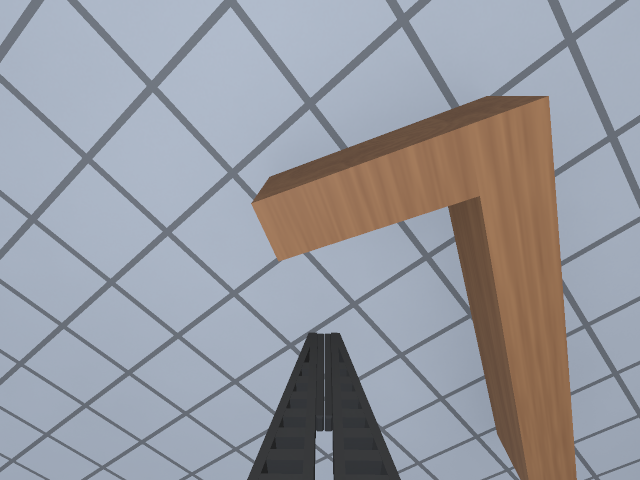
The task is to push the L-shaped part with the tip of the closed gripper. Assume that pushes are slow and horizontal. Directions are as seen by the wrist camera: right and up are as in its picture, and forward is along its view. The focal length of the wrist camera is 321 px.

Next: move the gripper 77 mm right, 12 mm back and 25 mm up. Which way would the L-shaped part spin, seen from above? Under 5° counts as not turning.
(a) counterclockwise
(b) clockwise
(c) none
c

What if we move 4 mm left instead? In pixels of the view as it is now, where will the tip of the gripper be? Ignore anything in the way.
(312, 338)

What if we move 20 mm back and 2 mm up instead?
(325, 351)

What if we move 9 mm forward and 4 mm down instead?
(323, 341)
